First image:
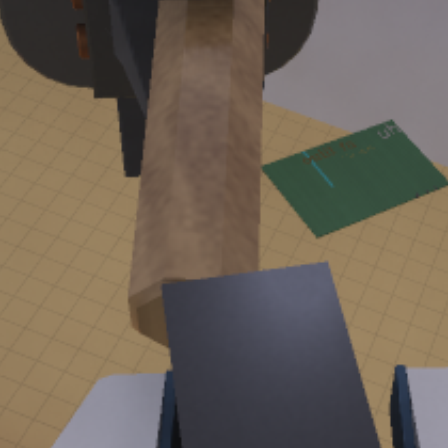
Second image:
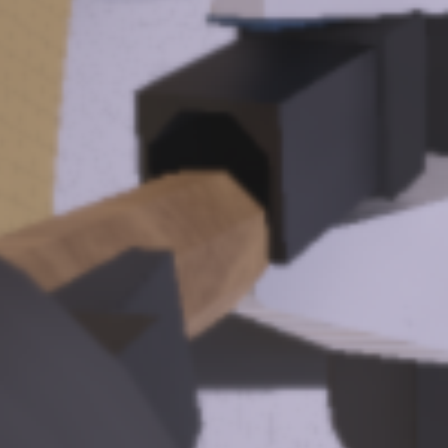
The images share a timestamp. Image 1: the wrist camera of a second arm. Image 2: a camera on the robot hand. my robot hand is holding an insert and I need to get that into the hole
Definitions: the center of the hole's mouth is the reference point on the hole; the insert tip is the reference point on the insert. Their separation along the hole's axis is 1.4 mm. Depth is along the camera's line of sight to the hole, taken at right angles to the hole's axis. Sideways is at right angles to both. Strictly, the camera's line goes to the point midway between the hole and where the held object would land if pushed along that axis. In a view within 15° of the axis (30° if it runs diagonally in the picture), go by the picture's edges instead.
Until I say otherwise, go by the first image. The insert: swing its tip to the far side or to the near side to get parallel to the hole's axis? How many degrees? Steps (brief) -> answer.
Tip at (193, 323)
30 mm back along its center line: (207, 98)
If it were straight, that would be at (163, 129)
The difference has a component of 27.9 px to the near side
At about 7.48 px/mm, that's 27.9 / 7.48 = 3.7 mm
Its tail end leans asin(3.7 / 30) = 7° that way, so its tip points to the far side
=> Near side, 7°
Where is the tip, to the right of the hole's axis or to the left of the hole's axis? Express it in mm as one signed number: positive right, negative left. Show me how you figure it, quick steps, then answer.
Tip at (193, 323), hole at (249, 327)
Gap along the axis ≈ 1.4 mm
Pushed straight in, it lands at (194, 334)
Its miss has a component of 55.0 px left
Scale that way ≈ 10.43 px/mm
Offset = 55.0 / 10.43 = 5.3 mm
=> -5.3
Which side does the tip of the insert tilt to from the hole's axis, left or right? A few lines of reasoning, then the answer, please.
Tip at (193, 323)
30 mm back along its center line: (207, 98)
If it were straight, that would be at (163, 129)
The difference has a component of 48.9 px right
At about 8.76 px/mm, that's 48.9 / 8.76 = 5.6 mm
Its tail end leans asin(5.6 / 30) = 11° that way, so its tip points left
=> Left
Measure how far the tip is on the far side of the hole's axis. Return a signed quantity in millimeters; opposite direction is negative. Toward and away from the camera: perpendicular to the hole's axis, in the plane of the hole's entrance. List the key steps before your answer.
The first image: tip at (193, 323), hole at (249, 327)
The second image: tip at (206, 239), hole at (208, 179)
Let g be the gap along the axis, d the offset away from the first image's camera, and s the offset to the right in the first image
s ≈ -5.3 mm
In the first image it looks 1.4 mm out along the axis: 0.77 g - 0.64 d - 0.03 s = 1.4
In the second image it looks 3.2 mm out along the axis: 0.53 g + 0.68 d - 0.51 s = 3.2
Solving: g = 1.3 mm, d = -0.3 mm
=> -0.3
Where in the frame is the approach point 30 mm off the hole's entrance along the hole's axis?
(209, 132)
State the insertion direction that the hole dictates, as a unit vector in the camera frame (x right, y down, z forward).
[0.19, 0.81, -0.56]
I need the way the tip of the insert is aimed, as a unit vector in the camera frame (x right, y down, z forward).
[0.00, 0.89, -0.46]
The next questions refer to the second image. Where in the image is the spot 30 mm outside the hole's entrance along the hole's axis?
(36, 297)
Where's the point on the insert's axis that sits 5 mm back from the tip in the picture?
(188, 248)
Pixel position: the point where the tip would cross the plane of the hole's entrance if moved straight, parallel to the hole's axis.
(212, 234)
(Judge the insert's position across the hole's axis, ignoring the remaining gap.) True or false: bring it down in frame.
False
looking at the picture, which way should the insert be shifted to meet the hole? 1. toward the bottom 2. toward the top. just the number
2
